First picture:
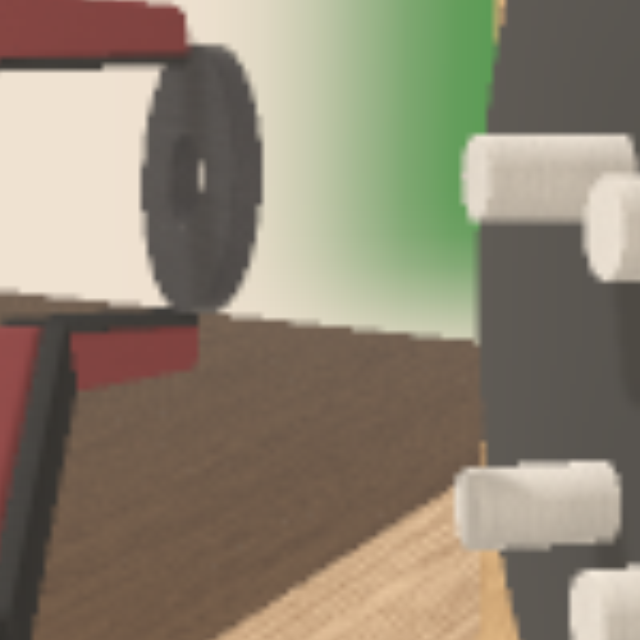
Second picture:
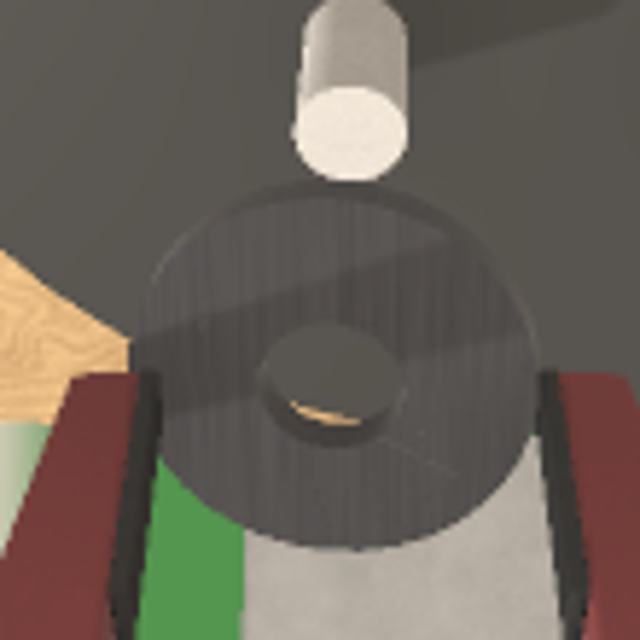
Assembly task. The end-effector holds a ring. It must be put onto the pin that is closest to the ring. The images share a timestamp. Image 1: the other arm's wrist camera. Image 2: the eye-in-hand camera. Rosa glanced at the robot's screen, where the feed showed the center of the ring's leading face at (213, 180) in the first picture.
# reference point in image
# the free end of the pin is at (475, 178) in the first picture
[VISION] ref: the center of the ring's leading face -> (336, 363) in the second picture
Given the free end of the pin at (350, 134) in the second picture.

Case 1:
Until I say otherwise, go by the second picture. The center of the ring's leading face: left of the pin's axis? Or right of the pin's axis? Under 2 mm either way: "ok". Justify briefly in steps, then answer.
Leading end at (336, 363), pin at (350, 134)
Gap along the axis ≈ 36.0 mm
Pushed straight on, it lands at (348, 143)
Its miss has a component of 2.0 px left
Scale that way ≈ 9.49 px/mm
Offset = 2.0 / 9.49 = 0.2 mm
=> ok

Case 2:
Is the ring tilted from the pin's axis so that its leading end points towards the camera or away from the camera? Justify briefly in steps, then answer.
Leading end at (336, 363)
10 mm back along its center line: (322, 425)
If it were straight, that would be at (332, 441)
The difference has a component of 14.4 px towards the camera
At about 8.93 px/mm, that's 14.4 / 8.93 = 1.6 mm
Its back end leans asin(1.6 / 10) = 9° that way, so its leading end points away from the camera
=> Away

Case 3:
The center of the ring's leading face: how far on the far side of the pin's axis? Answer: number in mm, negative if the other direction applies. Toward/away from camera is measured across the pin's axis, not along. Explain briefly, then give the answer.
The second picture: leading end at (336, 363), pin at (350, 134)
The first picture: leading end at (213, 180), pin at (475, 178)
Let g be the gap along the axis, d the offset away from the second picture's camera, and s the offset to the right in the second picture
s ≈ -0.2 mm
In the second picture it looks 19.9 mm out along the axis: 0.53 g + 0.85 d = 19.9
In the first picture it looks 34.6 mm out along the axis: 0.95 g + 0.31 d + 0.05 s = 34.6
Solving: g = 36.1 mm, d = 0.9 mm
=> 0.9

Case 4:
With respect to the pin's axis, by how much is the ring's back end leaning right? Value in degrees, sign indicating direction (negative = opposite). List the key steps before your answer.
Leading end at (336, 363)
10 mm back along its center line: (322, 425)
If it were straight, that would be at (332, 441)
The difference has a component of 10.4 px left
At about 12.23 px/mm, that's 10.4 / 12.23 = 0.9 mm
Its back end leans asin(0.9 / 10) = 5° that way, so its leading end points right
=> -5

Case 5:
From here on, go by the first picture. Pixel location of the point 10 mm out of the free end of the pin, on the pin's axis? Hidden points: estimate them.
(405, 180)

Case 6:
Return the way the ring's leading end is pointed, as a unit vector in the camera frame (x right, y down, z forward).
[0.90, -0.02, 0.44]

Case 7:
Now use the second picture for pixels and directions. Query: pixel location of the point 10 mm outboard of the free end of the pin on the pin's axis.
(347, 186)

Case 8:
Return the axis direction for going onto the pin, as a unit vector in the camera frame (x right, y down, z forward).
[0.03, -0.70, 0.72]

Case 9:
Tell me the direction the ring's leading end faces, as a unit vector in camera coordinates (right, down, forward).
[0.11, -0.57, 0.82]

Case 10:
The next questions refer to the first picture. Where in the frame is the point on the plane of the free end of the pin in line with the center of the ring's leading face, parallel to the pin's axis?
(473, 175)
